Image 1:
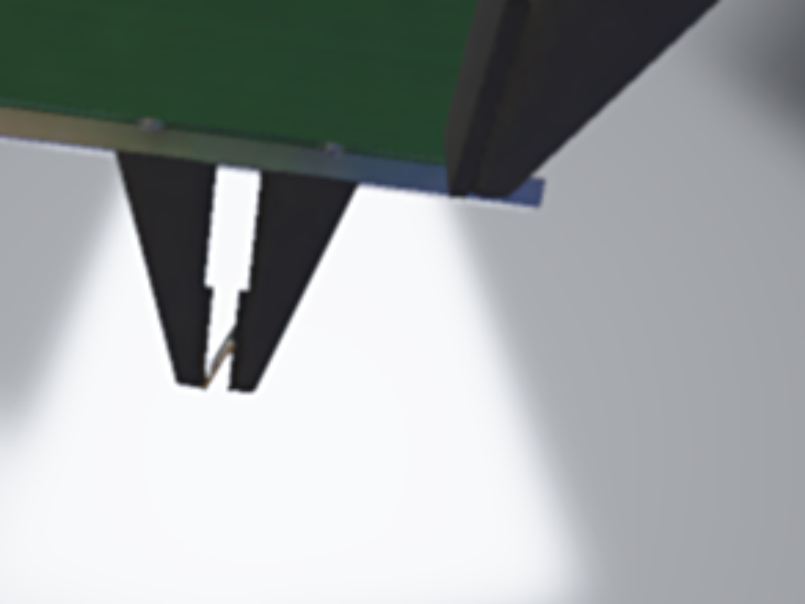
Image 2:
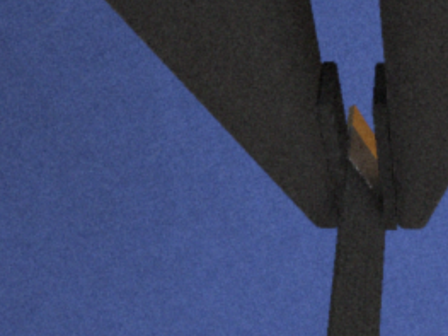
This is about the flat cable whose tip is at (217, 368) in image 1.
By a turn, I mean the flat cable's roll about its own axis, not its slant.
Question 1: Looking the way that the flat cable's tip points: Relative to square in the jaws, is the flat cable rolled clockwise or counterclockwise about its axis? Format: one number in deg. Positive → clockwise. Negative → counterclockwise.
-25
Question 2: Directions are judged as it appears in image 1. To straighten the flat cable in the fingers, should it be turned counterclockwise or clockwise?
counterclockwise
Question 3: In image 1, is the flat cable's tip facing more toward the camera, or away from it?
toward
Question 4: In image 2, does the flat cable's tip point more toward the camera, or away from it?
away
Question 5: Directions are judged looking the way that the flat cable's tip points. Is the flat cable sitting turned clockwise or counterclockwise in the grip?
counterclockwise
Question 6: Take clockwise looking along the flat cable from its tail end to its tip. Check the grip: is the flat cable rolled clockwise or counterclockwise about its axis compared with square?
counterclockwise
